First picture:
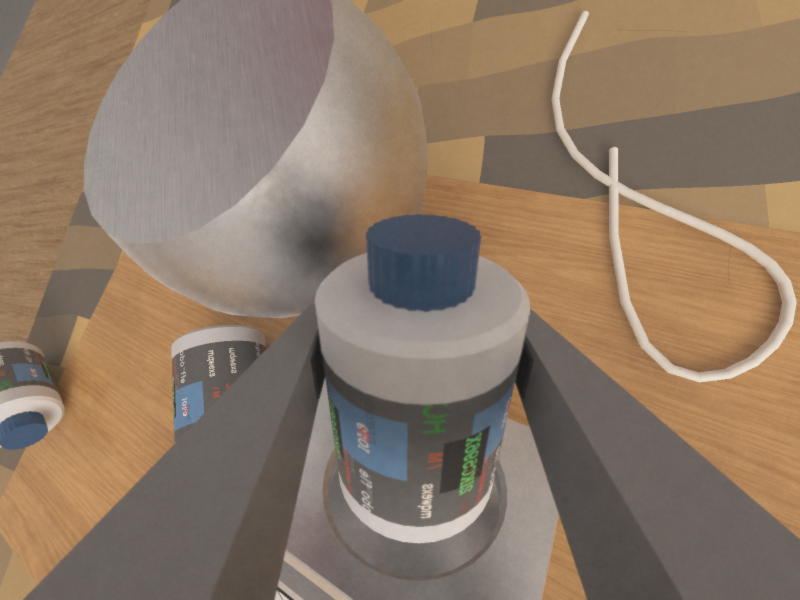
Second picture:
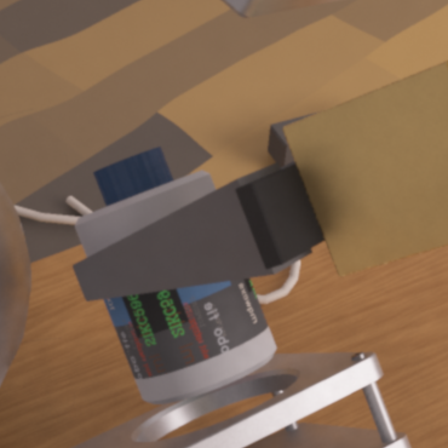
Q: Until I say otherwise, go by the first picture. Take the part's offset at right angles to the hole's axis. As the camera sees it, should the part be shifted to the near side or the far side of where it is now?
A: the far side
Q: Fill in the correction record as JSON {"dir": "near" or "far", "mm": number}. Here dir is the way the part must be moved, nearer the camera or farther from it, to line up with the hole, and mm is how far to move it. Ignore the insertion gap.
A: {"dir": "far", "mm": 2.4}
